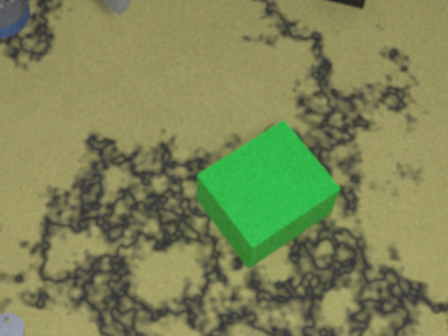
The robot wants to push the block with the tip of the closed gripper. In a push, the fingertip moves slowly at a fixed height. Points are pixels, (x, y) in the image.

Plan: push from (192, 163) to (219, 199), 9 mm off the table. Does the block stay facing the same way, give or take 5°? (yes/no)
no

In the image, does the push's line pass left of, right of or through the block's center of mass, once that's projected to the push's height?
Left of it

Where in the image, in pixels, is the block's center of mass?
(266, 194)

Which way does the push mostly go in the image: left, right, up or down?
down
